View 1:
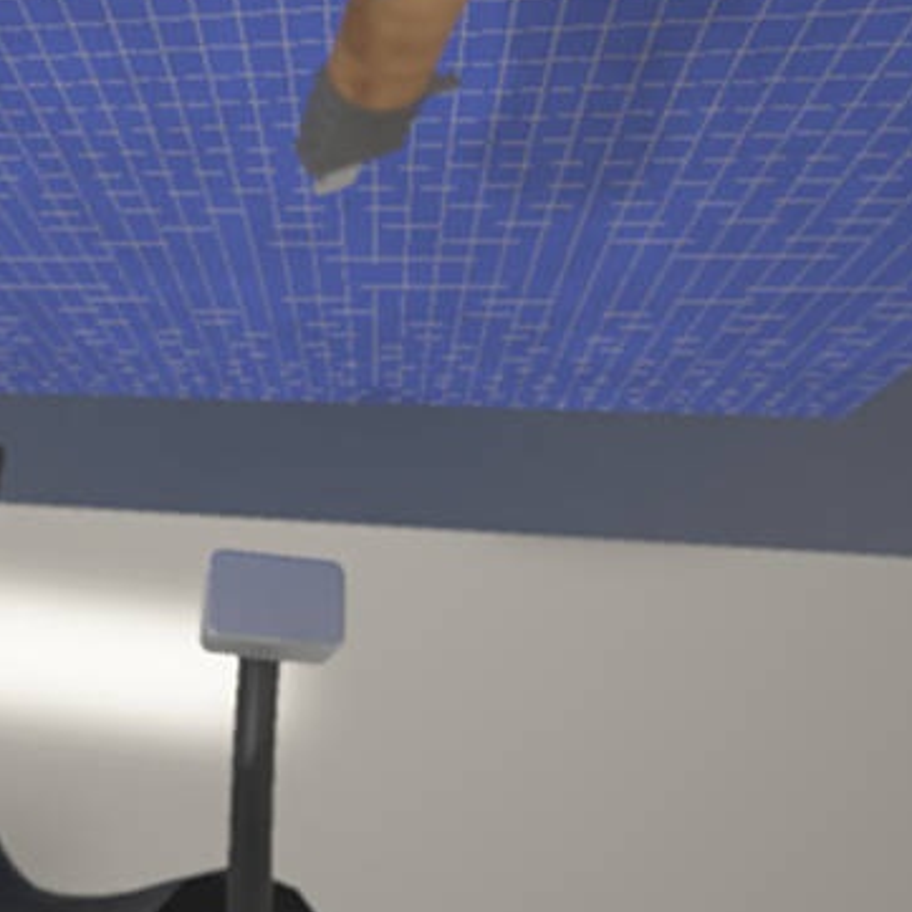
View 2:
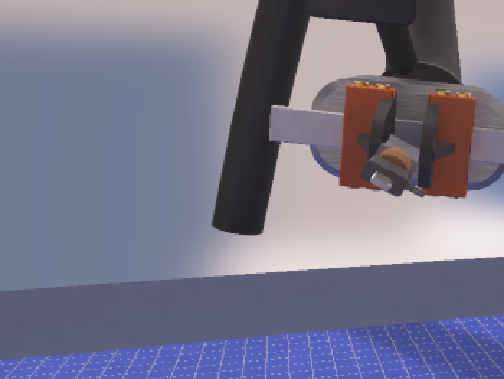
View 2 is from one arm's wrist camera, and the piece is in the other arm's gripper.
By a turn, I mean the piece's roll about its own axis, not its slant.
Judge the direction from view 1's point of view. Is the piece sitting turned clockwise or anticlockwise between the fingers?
anticlockwise
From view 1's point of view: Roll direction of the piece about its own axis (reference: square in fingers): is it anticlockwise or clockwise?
anticlockwise
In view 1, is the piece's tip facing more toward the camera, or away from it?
away
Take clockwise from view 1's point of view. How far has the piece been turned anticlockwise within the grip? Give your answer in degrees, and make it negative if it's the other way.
22
